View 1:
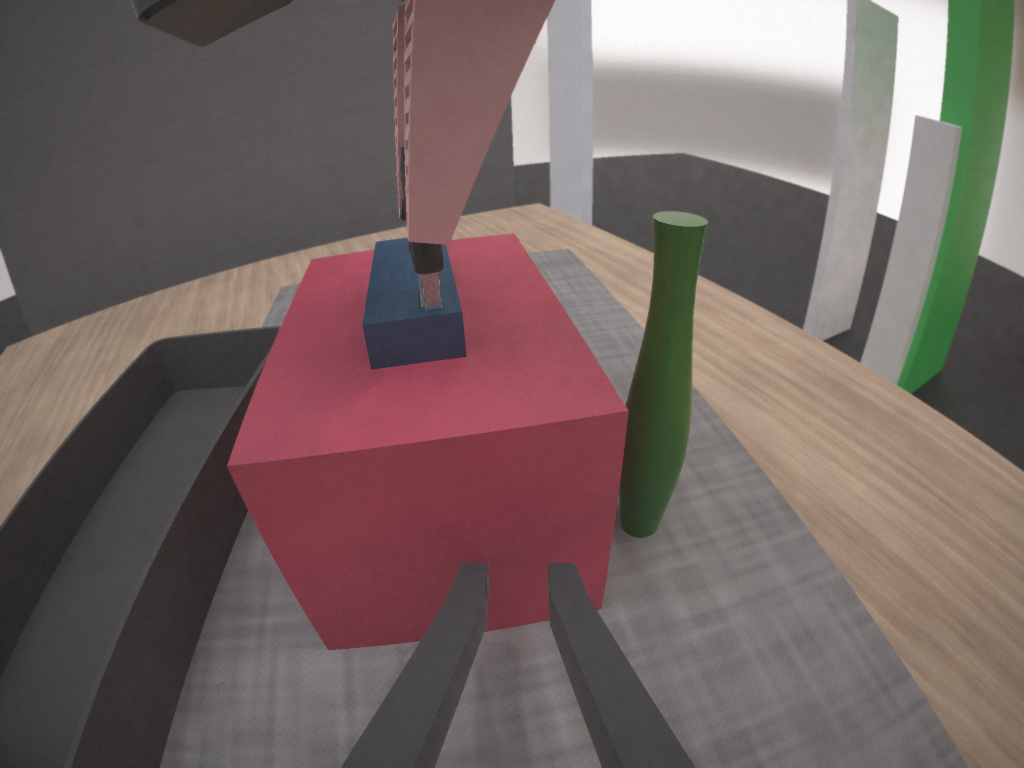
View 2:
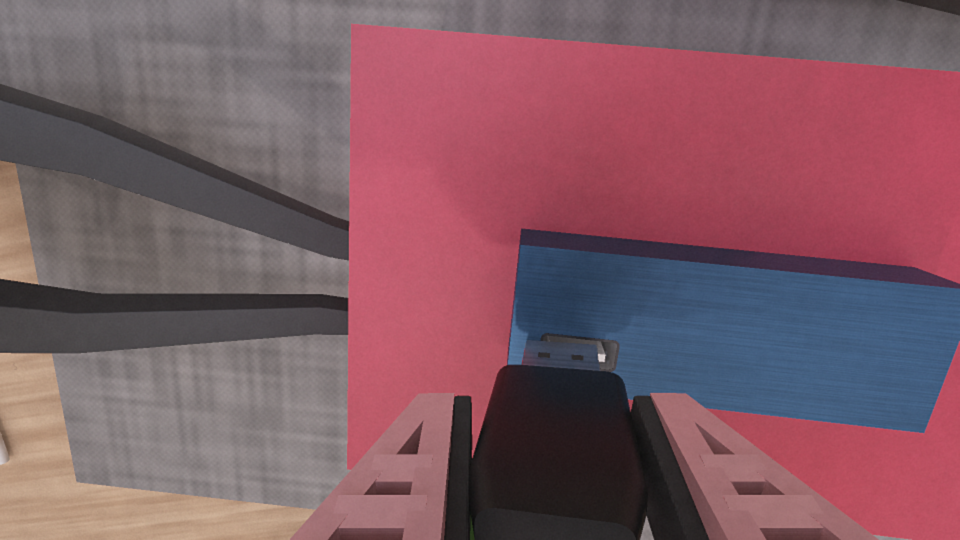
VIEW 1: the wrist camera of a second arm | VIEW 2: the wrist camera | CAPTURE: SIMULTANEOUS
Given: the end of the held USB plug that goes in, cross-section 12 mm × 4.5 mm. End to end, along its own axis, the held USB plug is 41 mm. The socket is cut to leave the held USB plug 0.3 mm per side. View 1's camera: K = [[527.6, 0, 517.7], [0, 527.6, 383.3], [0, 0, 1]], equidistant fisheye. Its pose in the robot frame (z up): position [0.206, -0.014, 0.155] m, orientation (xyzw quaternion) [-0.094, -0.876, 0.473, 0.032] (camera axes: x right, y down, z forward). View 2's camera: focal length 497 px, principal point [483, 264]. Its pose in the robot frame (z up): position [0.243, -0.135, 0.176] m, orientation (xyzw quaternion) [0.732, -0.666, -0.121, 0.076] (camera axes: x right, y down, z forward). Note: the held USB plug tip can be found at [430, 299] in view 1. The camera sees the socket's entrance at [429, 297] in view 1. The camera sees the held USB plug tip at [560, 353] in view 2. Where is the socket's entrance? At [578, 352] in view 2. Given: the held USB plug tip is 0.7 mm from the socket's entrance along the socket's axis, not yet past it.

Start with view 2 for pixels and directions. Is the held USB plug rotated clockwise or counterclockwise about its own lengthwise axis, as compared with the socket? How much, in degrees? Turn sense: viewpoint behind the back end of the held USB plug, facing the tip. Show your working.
Across its tip, its midline runs from [525, 351] to [596, 356]
Matched to the socket, that would run from [526, 348] to [596, 359]
So it's rolled about 5° counterclockwise
Answer: Counterclockwise, 5 degrees
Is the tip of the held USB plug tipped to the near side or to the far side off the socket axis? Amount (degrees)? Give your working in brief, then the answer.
Tip at [560, 353]
30 mm back along its center line: [556, 467]
If it were straight, that would be at [579, 470]
The difference has a component of 6.2 px to the near side
At about 7.5 px/mm, that's 6.2 / 7.5 = 0.8 mm
Its back end leans asin(0.8 / 30) = 2° that way, so its tip points to the far side
Answer: Far side, 2 degrees
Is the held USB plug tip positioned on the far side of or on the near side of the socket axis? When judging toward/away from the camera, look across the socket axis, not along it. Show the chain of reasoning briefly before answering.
View 2: tip at [560, 353], socket at [578, 352]
View 1: tip at [430, 299], socket at [429, 297]
Let g be the gap along the axis, d the offset away from view 2's camera, and s the offset to the right in view 2
s ≈ -3.0 mm
In view 2 it looks -0.4 mm out along the axis: 0.45 g + 0.89 d + 0.03 s = -0.4
In view 1 it looks -0.6 mm out along the axis: 0.92 g + 0.12 d + 0.38 s = -0.6
Solving: g = 0.7 mm, d = -0.7 mm
Answer: Near side
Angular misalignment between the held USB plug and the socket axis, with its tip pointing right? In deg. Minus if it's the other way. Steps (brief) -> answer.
Tip at [560, 353]
30 mm back along its center line: [556, 467]
If it were straight, that would be at [579, 470]
The difference has a component of 22.7 px left
At about 8.77 px/mm, that's 22.7 / 8.77 = 2.6 mm
Its back end leans asin(2.6 / 30) = 5° that way, so its tip points right
Answer: 5
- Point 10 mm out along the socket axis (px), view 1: [425, 263]
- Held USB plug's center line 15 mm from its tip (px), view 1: [425, 248]
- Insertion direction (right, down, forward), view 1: [0.03, 0.83, 0.55]
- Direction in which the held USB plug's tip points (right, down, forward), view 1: [0.01, 0.78, 0.62]
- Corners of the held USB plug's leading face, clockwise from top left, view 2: [526, 339], [597, 344], [595, 368], [525, 363]
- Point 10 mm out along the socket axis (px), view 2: [585, 381]
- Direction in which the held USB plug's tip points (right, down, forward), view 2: [0.17, -0.26, 0.95]
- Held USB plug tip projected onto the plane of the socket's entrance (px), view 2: [560, 352]
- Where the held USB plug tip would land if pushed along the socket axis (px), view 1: [431, 301]
